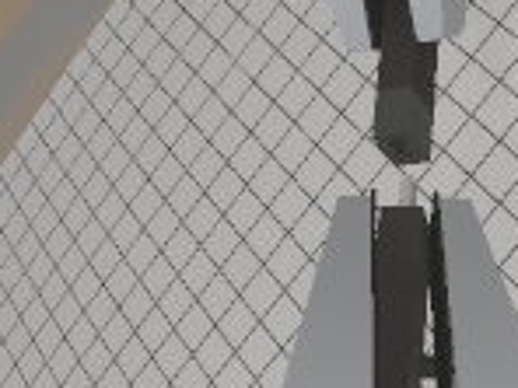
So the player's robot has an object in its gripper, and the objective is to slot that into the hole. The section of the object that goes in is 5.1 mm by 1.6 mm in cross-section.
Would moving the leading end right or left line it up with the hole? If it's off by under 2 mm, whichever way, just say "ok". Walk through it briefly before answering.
Leading end at [410, 179], hole at [401, 149]
Gap along the axis ≈ 5.3 mm
Pushed straight in, it lands at [412, 147]
Its miss has a component of 10.6 px right
Scale that way ≈ 6.96 px/mm
Offset = 10.6 / 6.96 = 1.5 mm
So: ok
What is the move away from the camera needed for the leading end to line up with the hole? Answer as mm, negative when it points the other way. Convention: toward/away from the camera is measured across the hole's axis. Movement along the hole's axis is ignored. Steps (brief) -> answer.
Leading end at [410, 179], hole at [401, 149]
Gap along the axis ≈ 5.3 mm
Pushed straight in, it lands at [412, 147]
Its miss has a component of 3.1 px towards the camera
Scale that way ≈ 3.39 px/mm
Offset = 3.1 / 3.39 = 0.9 mm
So: 0.9
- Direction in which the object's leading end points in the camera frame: [0.11, -0.91, 0.39]
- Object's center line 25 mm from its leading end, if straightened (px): [396, 346]
